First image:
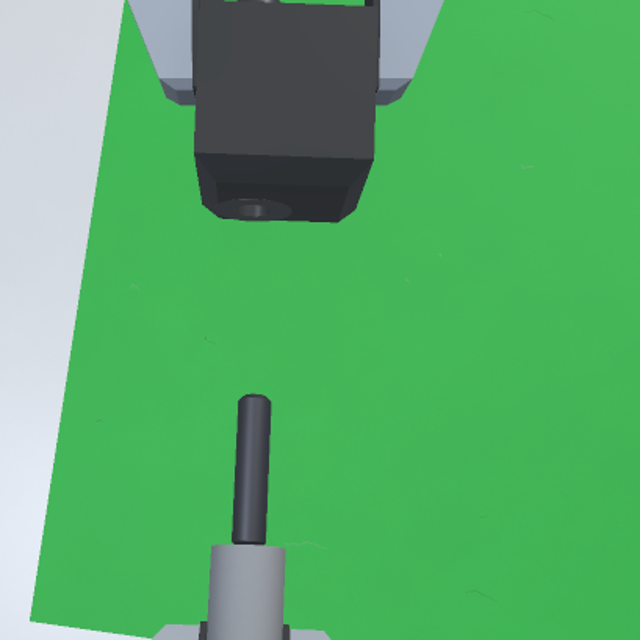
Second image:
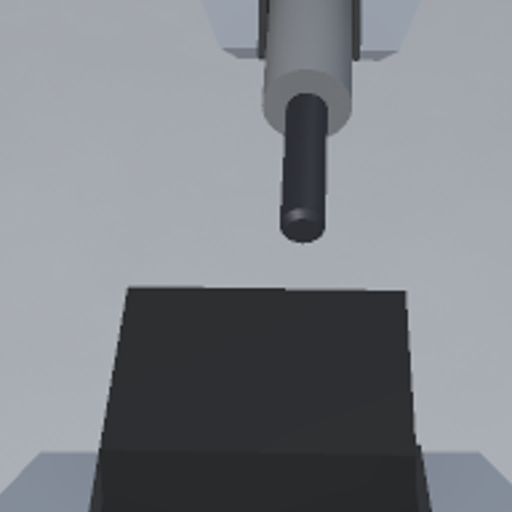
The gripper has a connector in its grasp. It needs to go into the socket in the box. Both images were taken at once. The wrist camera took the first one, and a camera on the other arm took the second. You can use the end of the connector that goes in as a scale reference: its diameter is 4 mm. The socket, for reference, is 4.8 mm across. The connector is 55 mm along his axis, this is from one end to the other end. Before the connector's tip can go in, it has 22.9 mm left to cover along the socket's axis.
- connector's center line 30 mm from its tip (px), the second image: [309, 34]
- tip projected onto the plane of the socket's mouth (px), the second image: [297, 400]
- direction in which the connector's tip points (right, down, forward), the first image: [0.04, -0.98, 0.20]
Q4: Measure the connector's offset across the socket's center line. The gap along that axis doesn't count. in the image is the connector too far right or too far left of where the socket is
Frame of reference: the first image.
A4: too far right
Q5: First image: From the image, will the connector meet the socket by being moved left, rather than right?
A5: Yes
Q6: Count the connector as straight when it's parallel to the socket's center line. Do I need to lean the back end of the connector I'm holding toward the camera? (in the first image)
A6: No.
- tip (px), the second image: [302, 230]
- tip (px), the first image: [255, 396]
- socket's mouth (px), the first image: [253, 210]
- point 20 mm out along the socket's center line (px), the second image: [313, 257]
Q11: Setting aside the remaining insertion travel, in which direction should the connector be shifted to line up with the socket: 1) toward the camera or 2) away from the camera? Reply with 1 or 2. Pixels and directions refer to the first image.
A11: 2
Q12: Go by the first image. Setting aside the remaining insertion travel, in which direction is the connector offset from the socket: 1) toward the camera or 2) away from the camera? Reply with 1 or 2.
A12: 1
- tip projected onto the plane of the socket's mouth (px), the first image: [261, 208]
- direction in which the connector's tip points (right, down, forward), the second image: [-0.04, 0.61, -0.79]
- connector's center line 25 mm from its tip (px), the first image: [245, 609]
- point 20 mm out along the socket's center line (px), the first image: [247, 373]
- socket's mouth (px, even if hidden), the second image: [310, 408]
